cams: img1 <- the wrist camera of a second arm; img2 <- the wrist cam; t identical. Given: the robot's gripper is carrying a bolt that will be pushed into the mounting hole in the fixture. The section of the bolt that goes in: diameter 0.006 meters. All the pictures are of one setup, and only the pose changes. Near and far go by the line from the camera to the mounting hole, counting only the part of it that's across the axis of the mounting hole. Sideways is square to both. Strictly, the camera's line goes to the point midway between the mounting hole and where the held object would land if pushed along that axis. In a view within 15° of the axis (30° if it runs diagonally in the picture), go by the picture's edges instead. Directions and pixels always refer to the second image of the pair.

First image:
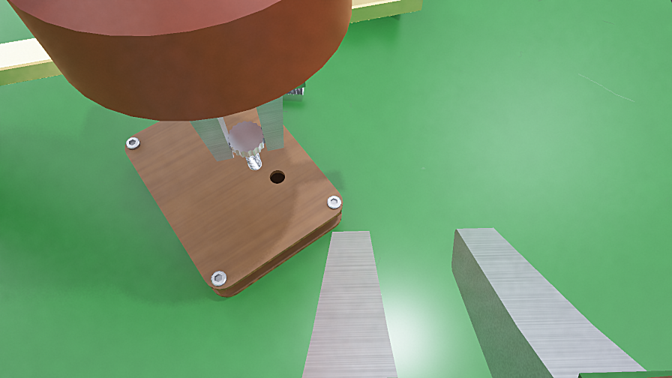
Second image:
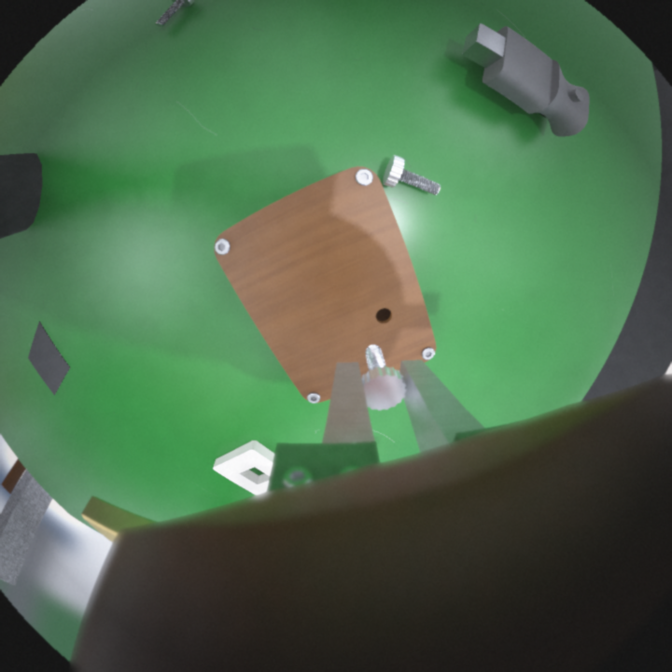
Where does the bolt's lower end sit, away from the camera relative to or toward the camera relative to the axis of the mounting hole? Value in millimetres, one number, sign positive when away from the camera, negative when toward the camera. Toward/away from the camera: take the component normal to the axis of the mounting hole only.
0.6
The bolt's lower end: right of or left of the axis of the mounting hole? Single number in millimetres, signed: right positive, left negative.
-9.6
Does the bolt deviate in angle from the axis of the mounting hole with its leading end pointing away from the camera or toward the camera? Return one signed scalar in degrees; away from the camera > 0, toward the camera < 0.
-1
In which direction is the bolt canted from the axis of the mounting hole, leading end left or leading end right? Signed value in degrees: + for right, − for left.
2
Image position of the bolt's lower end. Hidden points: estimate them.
(373, 351)
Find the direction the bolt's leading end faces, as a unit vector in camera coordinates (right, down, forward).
[-0.01, -0.49, 0.87]

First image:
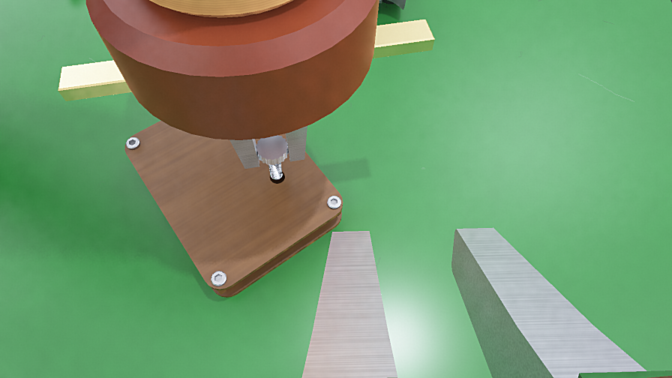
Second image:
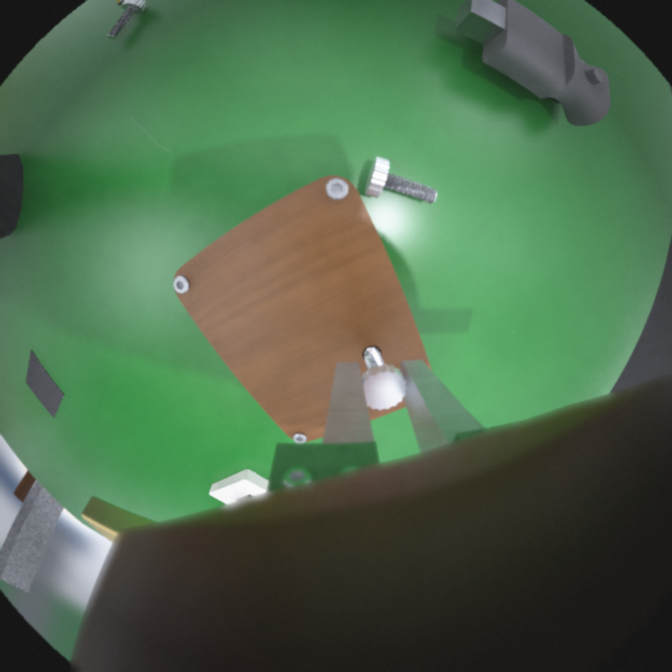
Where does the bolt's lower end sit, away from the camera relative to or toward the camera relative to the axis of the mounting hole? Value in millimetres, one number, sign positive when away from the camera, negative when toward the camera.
-0.8
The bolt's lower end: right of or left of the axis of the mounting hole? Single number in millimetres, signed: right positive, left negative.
-0.1
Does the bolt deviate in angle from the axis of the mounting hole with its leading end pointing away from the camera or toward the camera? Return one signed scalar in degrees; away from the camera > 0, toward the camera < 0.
3
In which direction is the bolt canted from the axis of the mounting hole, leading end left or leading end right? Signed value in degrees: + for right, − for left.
-2
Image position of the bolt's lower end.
(371, 354)
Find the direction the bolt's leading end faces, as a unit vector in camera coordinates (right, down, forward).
[-0.04, -0.42, 0.91]

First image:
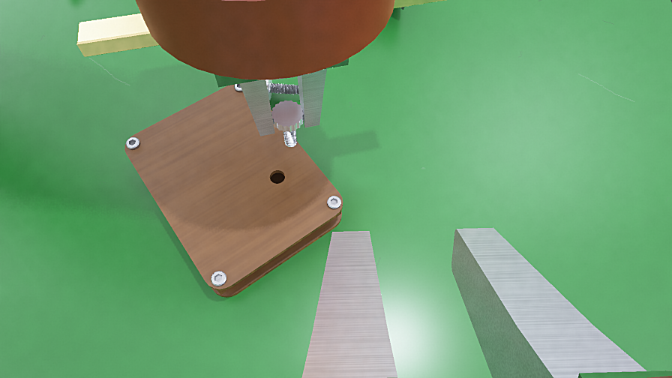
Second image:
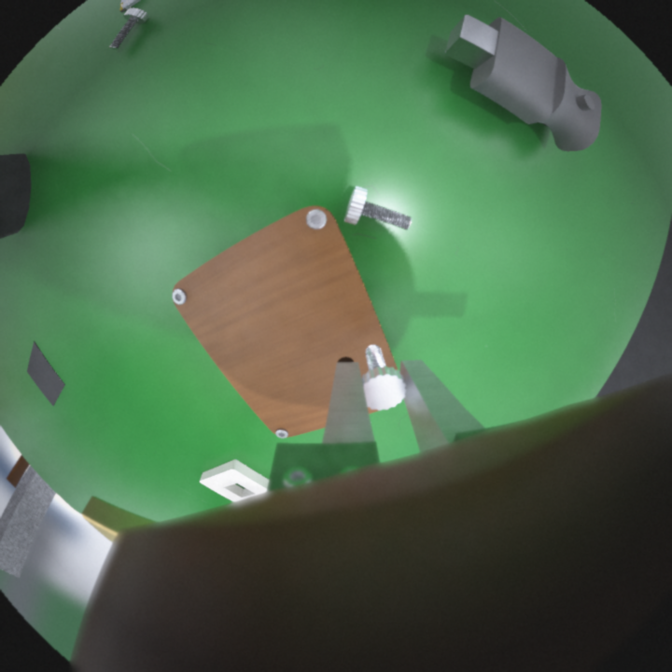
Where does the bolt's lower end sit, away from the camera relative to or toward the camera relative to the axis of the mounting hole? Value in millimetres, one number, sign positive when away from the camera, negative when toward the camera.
-10.6
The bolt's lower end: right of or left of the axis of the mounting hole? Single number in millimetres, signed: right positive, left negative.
11.6
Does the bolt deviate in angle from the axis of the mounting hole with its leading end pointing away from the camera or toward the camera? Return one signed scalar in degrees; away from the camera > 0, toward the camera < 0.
0
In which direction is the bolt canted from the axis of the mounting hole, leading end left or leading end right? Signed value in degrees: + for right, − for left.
0
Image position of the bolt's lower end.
(373, 351)
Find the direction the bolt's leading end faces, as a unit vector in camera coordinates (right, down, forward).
[-0.01, -0.49, 0.87]

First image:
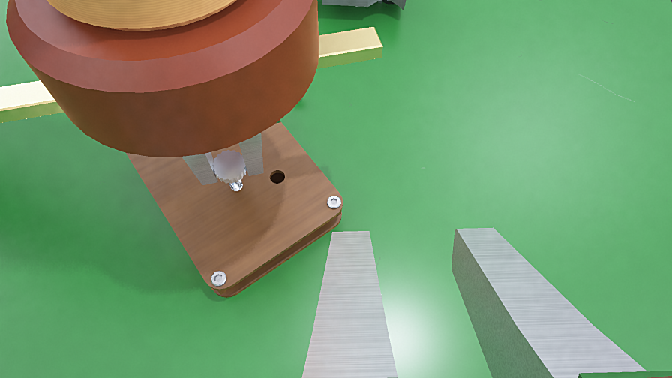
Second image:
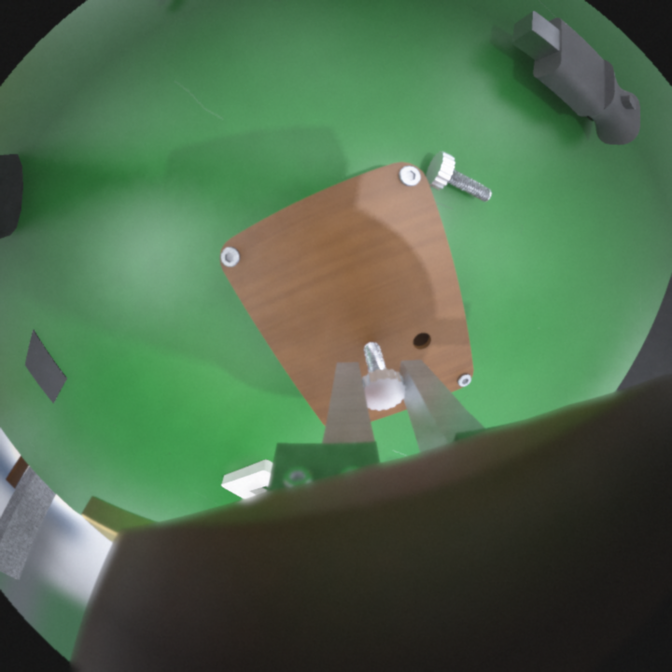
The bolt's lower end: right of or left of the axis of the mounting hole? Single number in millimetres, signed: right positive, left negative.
-18.8
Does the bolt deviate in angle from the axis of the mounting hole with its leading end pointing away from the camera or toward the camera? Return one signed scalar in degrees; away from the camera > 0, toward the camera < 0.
-5
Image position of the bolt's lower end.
(371, 348)
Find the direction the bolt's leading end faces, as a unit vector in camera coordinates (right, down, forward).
[-0.05, -0.56, 0.82]

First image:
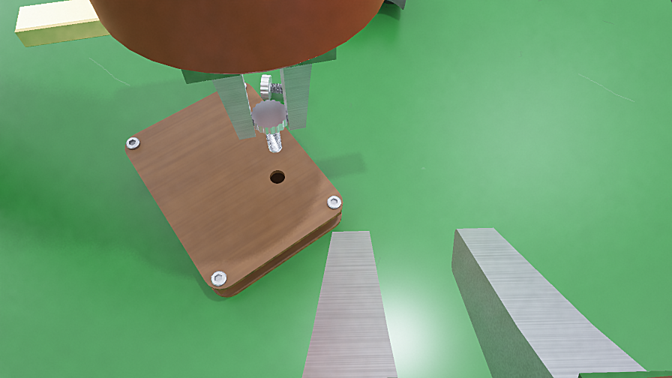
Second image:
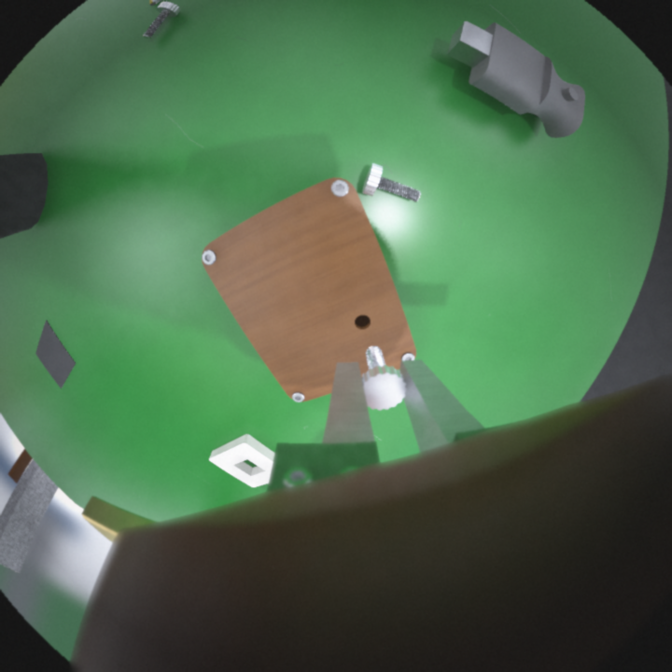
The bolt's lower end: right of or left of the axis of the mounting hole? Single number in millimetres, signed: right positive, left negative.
1.6
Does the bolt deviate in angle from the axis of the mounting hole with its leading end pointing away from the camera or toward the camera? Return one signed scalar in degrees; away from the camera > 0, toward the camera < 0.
2
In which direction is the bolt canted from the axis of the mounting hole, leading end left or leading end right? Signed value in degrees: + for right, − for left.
-1
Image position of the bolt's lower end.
(373, 352)
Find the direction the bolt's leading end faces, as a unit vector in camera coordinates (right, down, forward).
[0.00, -0.46, 0.89]
